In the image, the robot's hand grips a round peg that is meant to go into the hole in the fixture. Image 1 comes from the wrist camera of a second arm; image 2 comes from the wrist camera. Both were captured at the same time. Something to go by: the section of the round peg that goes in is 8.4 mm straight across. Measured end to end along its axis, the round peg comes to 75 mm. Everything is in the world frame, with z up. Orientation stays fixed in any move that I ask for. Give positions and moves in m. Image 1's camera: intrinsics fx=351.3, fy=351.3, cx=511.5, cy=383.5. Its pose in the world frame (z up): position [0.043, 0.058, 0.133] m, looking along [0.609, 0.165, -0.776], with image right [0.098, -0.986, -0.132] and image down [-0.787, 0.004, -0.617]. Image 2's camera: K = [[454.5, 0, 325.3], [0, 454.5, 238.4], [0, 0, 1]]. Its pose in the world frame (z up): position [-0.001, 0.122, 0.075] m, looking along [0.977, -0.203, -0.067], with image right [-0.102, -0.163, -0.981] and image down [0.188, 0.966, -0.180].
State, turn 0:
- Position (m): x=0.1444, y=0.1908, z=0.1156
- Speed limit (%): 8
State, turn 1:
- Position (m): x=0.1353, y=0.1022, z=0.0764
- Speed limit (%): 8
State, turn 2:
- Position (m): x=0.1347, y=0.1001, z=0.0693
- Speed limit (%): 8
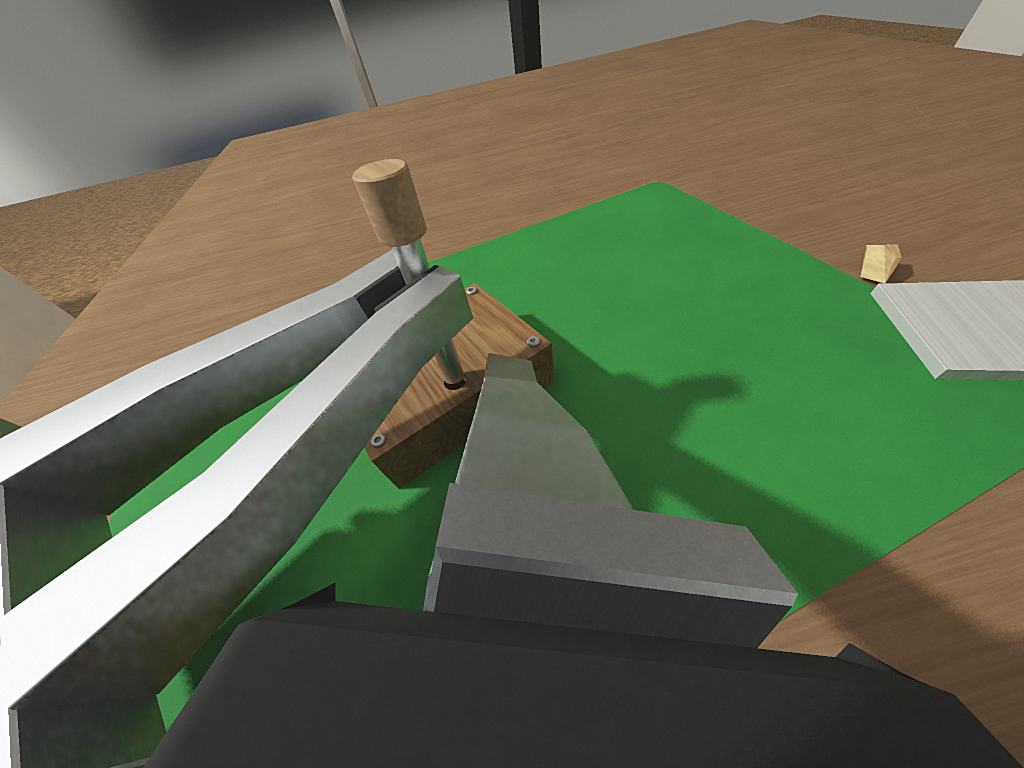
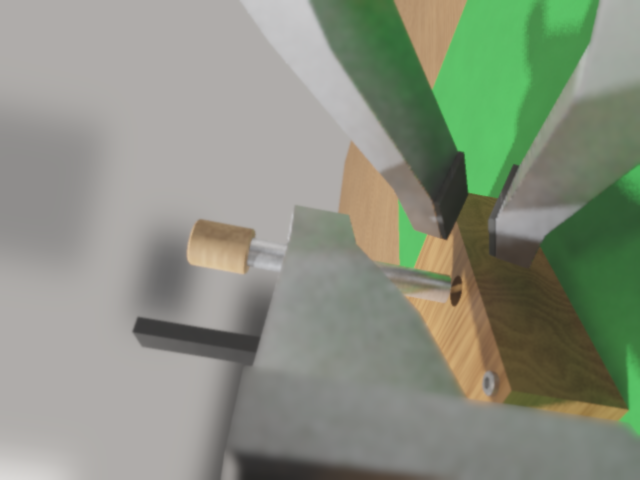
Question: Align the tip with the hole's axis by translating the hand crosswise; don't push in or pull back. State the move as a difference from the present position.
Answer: x=-0.0002, y=0.0002, z=0.0000
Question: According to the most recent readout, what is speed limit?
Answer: 8%
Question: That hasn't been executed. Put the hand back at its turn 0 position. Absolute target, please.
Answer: x=0.1444, y=0.1908, z=0.1156
